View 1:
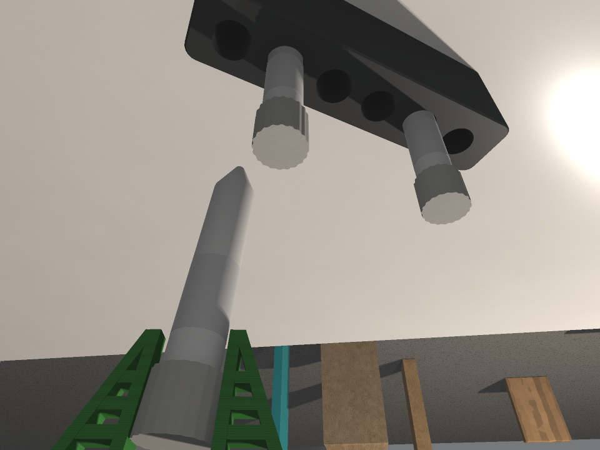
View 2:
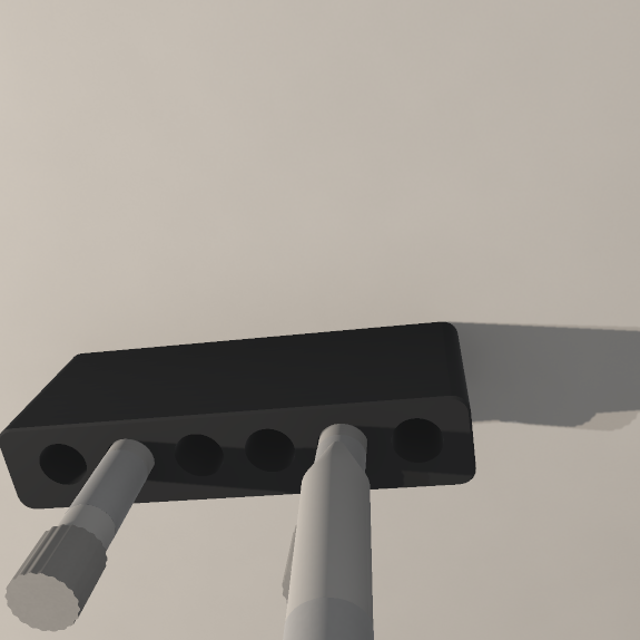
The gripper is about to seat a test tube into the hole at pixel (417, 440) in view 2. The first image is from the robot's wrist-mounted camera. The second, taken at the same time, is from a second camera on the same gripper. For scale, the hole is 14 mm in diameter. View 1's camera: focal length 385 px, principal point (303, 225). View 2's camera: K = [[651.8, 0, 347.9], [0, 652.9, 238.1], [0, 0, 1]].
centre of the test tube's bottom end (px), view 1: (239, 169)
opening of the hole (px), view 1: (231, 41)
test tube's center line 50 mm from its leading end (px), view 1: (209, 292)
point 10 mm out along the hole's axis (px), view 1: (228, 55)
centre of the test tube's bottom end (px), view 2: (337, 447)
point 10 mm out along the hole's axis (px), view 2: (418, 465)
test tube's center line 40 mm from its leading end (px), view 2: (329, 618)
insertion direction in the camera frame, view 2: [0.08, -0.32, 0.94]
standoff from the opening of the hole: 34.5 mm
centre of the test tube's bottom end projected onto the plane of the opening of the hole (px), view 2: (350, 364)
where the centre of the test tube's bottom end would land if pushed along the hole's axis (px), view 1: (248, 112)

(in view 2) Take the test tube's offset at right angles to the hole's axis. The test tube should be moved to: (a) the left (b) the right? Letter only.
b

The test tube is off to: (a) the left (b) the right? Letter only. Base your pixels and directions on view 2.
a

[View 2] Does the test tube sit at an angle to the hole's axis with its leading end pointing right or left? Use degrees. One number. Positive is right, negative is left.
-4

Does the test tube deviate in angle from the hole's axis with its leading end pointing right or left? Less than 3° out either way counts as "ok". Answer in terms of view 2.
left

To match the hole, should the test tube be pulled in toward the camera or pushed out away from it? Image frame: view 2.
Pushed out

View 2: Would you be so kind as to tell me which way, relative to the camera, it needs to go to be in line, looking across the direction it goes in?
Away from the camera

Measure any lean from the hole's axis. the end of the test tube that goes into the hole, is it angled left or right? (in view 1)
right

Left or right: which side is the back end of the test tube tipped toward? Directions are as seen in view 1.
Left

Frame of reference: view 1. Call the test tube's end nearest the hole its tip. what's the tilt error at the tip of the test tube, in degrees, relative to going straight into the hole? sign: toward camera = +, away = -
-2°

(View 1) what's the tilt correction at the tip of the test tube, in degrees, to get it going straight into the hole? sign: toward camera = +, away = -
+2°
